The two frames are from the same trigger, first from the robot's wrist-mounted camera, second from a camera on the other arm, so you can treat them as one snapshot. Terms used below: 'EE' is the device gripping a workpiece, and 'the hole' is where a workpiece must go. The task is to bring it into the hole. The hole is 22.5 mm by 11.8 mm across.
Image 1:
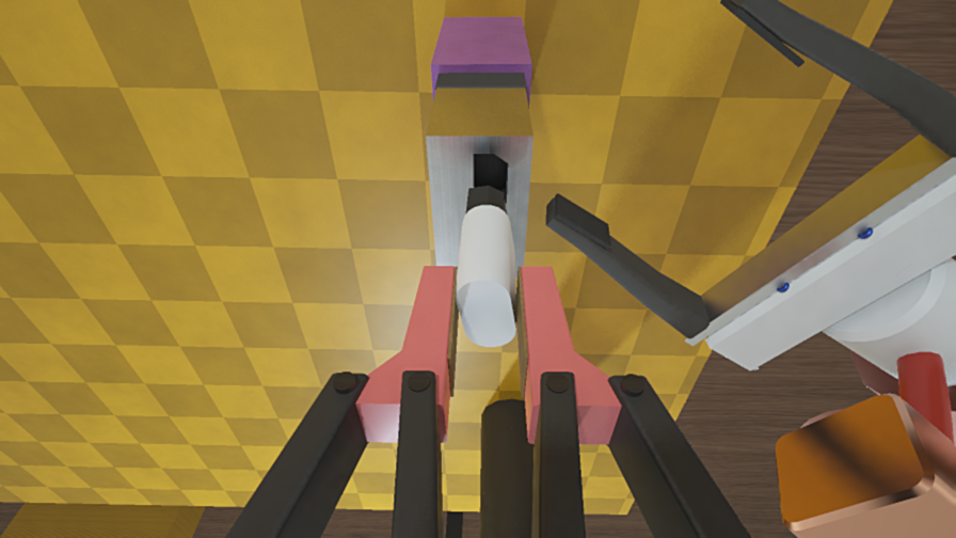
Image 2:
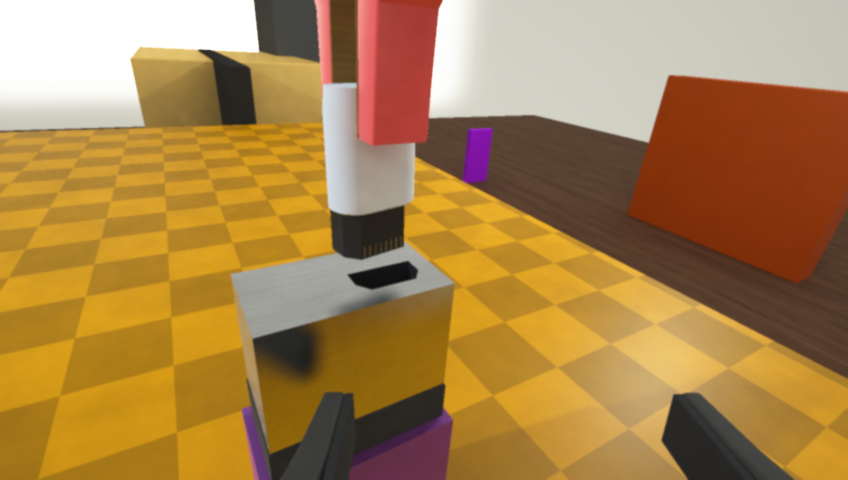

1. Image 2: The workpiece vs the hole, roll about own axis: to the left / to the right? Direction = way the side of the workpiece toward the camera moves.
Right

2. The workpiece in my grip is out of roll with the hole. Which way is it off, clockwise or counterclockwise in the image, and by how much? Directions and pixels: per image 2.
Counterclockwise, by 9°.

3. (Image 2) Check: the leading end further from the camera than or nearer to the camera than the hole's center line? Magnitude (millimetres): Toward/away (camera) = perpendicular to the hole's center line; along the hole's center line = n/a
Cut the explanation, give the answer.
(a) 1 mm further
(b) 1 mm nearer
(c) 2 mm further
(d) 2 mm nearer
d

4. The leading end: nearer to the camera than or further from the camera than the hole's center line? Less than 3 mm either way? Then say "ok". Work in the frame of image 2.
ok

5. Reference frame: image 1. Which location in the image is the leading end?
(490, 213)

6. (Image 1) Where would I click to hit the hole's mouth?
(490, 183)

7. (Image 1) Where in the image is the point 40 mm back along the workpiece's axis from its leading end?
(487, 298)

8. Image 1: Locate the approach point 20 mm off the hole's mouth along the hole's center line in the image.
(490, 216)

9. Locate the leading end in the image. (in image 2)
(373, 247)

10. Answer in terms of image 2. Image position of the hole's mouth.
(386, 275)

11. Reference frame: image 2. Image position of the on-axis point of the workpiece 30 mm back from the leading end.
(371, 148)

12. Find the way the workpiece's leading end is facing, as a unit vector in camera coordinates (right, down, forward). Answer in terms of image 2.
[-0.04, 0.91, 0.42]

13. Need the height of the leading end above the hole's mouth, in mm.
11 mm

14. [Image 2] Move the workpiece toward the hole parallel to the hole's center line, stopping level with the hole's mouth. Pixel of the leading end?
(372, 278)

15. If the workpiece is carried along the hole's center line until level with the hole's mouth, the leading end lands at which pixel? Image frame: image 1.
(490, 195)

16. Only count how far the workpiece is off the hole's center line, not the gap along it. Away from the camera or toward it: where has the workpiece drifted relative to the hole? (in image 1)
Away from it
